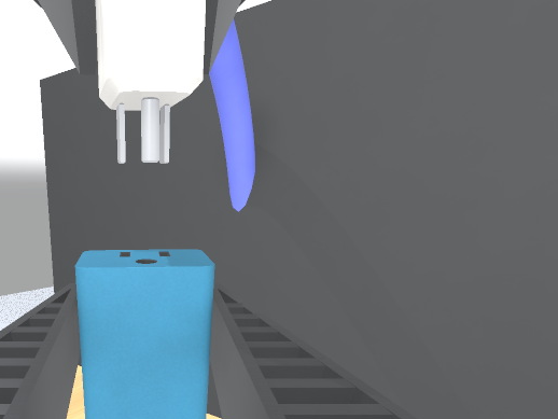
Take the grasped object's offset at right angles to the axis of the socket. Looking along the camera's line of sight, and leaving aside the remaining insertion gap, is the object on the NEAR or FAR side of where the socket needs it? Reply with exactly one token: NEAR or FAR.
NEAR

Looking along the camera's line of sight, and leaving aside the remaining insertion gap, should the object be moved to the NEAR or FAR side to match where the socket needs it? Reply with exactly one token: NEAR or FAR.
FAR
